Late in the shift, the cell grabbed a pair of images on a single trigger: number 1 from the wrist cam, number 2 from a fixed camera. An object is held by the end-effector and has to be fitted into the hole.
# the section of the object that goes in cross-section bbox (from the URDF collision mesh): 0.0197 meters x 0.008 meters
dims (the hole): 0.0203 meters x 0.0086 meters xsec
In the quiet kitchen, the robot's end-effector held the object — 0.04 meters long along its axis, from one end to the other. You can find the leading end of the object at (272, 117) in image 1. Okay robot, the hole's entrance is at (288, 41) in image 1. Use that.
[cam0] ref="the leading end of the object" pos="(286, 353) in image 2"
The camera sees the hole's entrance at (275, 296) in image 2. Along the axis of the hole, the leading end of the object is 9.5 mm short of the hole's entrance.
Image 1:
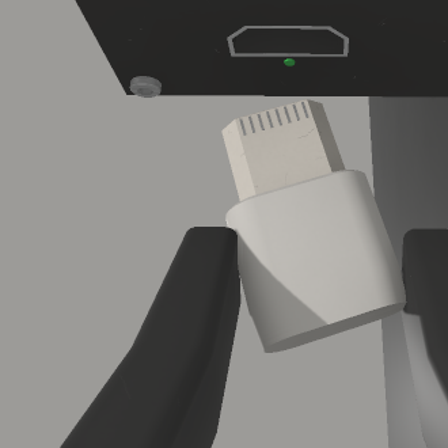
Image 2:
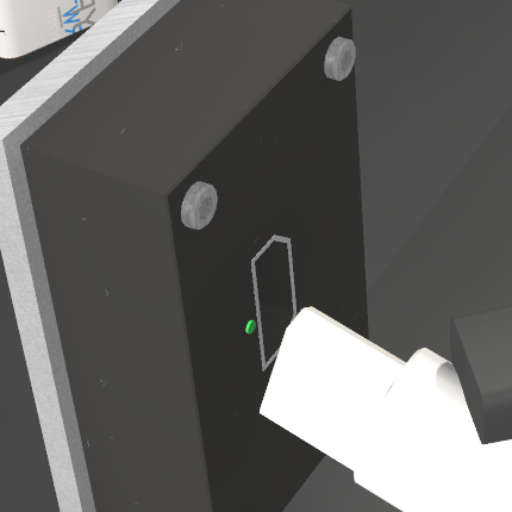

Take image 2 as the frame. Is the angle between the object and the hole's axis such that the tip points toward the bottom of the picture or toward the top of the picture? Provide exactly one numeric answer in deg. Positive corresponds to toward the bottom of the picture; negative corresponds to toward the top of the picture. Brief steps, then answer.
Tip at (286, 353)
30 mm back along its center line: (473, 466)
If it were straight, that would be at (480, 426)
The difference has a component of 41.8 px toward the bottom of the picture
At about 7.52 px/mm, that's 41.8 / 7.52 = 5.6 mm
Its back end leans asin(5.6 / 30) = 11° that way, so its tip points toward the top of the picture
Answer: -11
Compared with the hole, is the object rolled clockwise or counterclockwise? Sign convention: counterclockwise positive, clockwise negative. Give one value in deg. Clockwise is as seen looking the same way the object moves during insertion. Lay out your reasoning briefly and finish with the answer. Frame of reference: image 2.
Across its tip, its midline runs from (271, 371) to (300, 335)
Matched to the hole, that would run from (271, 371) to (300, 335)
So it's rolled about 0°
Answer: 0
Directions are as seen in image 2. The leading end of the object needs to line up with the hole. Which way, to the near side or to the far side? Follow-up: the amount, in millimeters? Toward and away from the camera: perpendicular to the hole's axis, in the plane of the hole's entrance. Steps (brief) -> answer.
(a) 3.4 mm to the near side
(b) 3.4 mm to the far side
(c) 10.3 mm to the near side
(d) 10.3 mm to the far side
Image 2: tip at (286, 353), hole at (275, 296)
Image 1: tip at (272, 117), hole at (288, 41)
Let g be the gap along the axis, d the offset away from image 2's camera, and s the offset downward in image 2
s ≈ 7.0 mm
In image 2 it looks 4.1 mm out along the axis: 0.9 g + 0.43 d - 0.01 s = 4.1
In image 1 it looks 14.6 mm out along the axis: 0.85 g - 0.37 d + 0.38 s = 14.6
Solving: g = 9.6 mm, d = -10.3 mm
Answer: d
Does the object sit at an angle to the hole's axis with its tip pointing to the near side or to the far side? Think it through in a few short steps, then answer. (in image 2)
If it were straight, the object would be seen about 66° from end-on
It's seen about 80° from end-on
Its back end leans 80 - 66 = 14° to the far side, so its tip points to the near side
Answer: Near side
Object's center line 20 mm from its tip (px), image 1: (302, 214)
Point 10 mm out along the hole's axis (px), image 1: (286, 90)
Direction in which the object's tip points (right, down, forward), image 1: [-0.29, -0.83, 0.48]
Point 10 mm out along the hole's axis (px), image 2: (334, 318)
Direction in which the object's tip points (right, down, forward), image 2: [-0.84, -0.50, 0.19]
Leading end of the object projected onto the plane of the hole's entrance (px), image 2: (228, 331)
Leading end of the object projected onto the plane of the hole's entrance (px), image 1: (274, 74)
